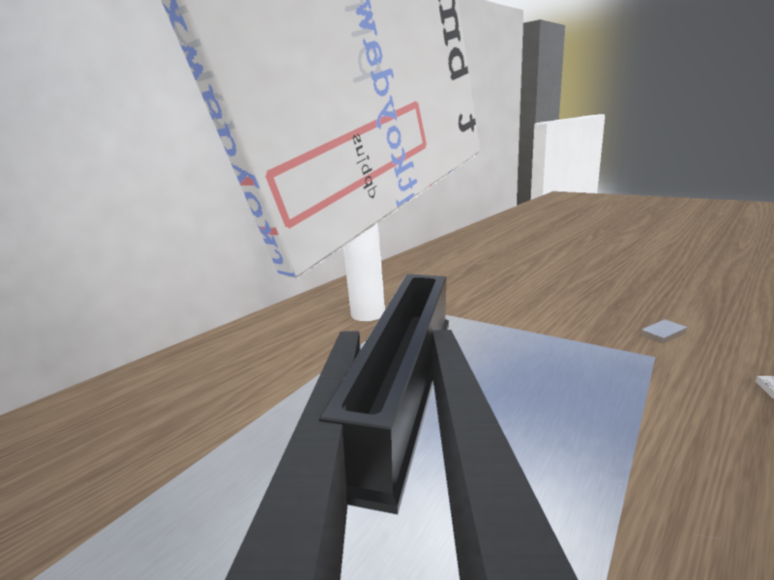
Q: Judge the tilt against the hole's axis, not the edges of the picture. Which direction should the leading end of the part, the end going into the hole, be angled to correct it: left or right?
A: left

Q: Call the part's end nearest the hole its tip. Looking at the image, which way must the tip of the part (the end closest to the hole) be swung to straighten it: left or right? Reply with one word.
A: left

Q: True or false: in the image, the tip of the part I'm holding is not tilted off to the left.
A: True

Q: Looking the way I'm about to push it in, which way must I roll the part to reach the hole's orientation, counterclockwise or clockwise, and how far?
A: Counterclockwise, 26°.

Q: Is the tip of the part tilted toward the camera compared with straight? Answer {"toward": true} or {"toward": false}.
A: {"toward": false}

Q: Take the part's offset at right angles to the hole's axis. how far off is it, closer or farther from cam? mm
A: farther, 3.0 mm

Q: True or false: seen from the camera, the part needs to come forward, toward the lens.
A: True
